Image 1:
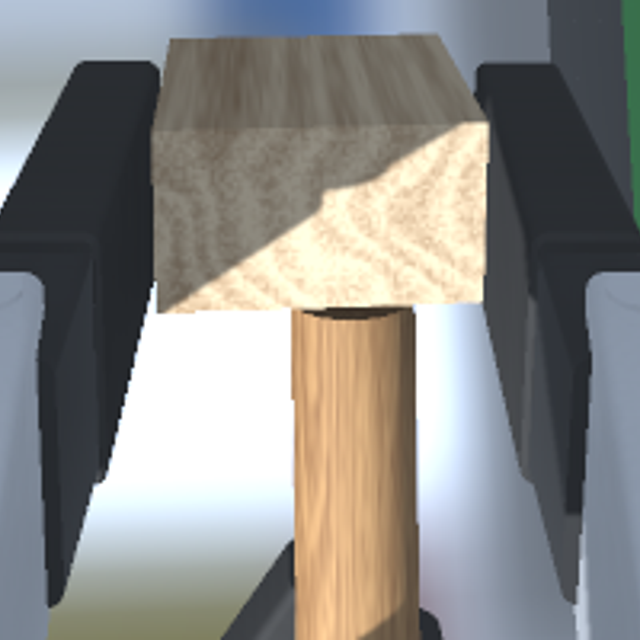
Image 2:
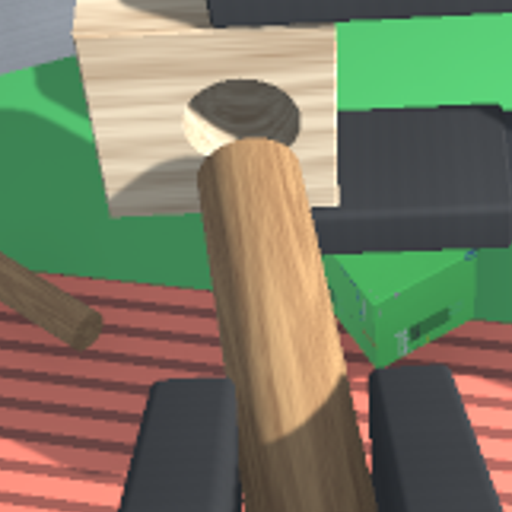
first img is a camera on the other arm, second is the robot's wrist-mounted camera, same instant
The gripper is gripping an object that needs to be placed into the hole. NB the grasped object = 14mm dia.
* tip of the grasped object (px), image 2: x=249, y=175
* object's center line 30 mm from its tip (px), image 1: x=356, y=559
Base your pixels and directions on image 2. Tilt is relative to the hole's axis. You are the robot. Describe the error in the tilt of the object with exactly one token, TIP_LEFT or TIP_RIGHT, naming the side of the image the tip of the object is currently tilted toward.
TIP_LEFT
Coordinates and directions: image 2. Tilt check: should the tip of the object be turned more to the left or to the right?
right
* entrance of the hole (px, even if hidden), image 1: x=307, y=254
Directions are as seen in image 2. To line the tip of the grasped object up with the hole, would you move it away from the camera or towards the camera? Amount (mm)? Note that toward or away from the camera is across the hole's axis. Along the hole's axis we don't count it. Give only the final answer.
towards, 5.0 mm
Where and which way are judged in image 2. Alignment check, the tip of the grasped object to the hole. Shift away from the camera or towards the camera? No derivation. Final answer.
towards
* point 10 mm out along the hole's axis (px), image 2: x=242, y=176
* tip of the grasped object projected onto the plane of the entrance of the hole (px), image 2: x=248, y=150
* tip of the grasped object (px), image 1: x=352, y=296
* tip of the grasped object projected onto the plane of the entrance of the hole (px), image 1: x=352, y=254
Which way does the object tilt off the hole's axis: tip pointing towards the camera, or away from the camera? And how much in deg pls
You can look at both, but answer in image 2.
towards, 0.4°
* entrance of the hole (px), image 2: x=242, y=123
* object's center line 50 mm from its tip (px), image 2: x=310, y=506
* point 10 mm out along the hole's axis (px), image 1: x=307, y=337
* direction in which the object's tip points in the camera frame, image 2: [-0.18, -0.73, 0.66]
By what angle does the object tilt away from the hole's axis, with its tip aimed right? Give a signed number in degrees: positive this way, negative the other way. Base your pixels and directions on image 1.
-1.2
